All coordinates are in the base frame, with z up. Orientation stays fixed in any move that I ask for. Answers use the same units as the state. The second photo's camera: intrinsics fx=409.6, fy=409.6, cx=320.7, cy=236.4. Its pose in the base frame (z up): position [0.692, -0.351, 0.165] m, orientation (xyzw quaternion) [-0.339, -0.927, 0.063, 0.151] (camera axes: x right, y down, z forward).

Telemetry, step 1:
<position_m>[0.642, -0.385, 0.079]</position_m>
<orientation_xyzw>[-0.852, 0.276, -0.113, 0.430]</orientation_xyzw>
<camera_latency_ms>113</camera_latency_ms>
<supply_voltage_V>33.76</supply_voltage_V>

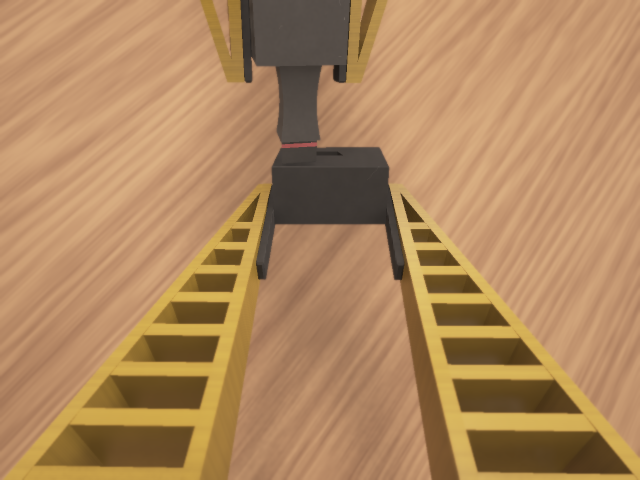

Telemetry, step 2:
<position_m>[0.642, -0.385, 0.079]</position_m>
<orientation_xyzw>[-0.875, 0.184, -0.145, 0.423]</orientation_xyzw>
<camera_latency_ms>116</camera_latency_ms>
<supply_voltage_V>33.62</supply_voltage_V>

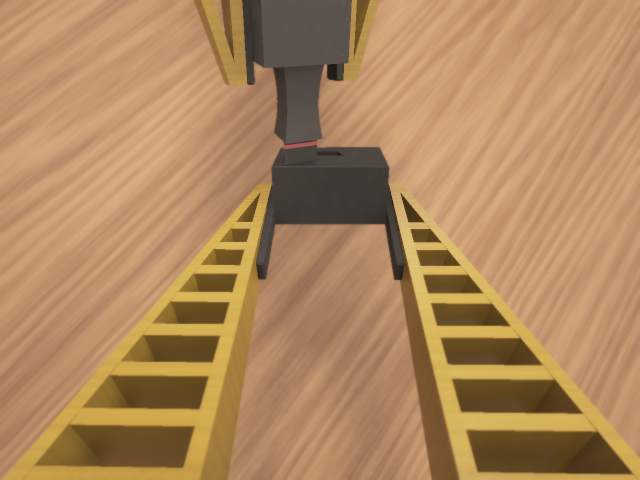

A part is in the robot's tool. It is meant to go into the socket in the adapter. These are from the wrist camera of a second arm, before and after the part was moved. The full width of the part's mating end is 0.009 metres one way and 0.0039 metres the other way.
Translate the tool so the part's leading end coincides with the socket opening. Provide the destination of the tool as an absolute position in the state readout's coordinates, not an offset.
[0.632, -0.383, 0.073]

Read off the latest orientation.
[-0.875, 0.184, -0.145, 0.423]
